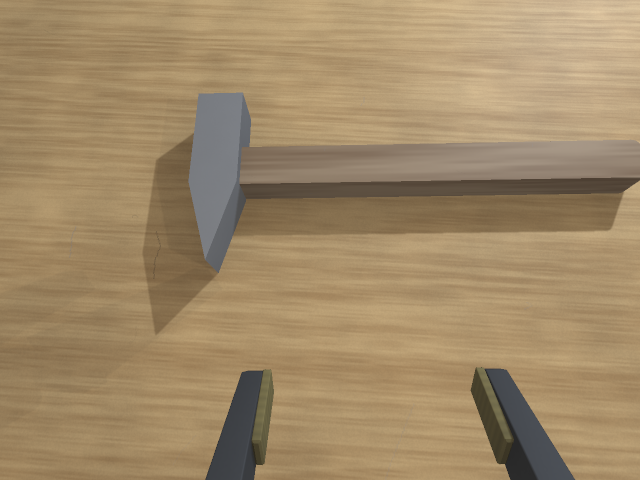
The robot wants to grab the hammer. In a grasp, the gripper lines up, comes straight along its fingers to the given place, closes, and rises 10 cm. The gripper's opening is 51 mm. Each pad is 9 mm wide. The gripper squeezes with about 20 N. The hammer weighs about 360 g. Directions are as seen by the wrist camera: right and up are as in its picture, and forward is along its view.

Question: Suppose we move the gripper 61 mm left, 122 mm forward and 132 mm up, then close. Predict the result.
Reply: The fingers miss it, and close on air.

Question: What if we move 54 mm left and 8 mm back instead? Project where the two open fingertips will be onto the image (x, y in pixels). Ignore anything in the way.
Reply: (42, 390) and (254, 388)

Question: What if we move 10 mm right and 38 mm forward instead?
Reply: (314, 343) and (461, 341)
